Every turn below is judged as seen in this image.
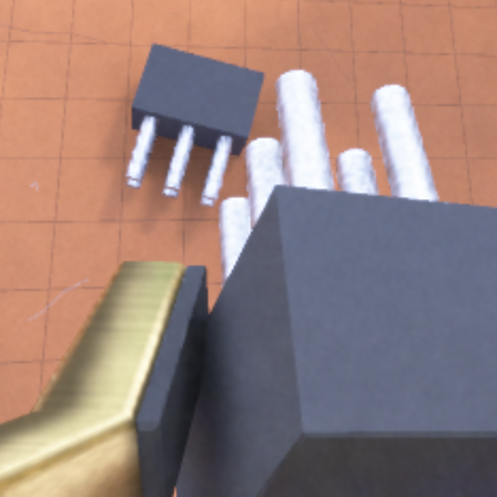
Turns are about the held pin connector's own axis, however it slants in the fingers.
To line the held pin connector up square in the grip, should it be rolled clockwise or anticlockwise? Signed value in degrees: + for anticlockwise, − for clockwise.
22
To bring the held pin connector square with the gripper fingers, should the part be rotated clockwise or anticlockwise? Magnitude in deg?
anticlockwise, 22 deg
